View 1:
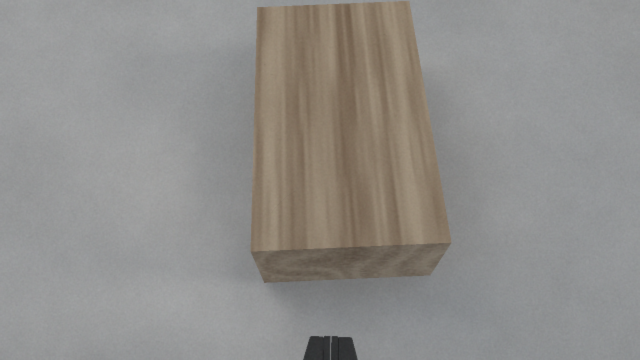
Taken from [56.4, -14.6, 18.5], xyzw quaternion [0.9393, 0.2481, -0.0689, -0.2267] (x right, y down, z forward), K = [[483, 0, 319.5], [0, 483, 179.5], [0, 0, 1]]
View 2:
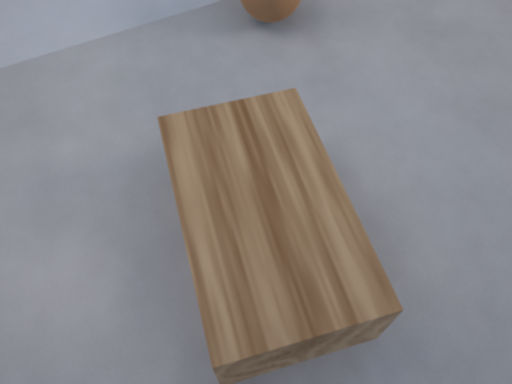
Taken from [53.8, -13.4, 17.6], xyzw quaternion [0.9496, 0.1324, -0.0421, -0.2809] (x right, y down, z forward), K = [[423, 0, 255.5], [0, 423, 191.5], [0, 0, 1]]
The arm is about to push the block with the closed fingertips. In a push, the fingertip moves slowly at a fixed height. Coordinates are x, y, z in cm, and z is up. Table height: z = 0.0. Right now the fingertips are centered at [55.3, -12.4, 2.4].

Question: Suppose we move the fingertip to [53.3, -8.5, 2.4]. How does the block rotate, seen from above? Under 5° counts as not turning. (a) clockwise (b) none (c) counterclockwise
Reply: b

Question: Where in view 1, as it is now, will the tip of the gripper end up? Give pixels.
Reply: [334, 217]

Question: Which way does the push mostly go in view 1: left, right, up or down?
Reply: up

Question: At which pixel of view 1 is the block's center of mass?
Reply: [339, 135]

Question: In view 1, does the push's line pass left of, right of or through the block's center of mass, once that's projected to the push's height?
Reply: Through it
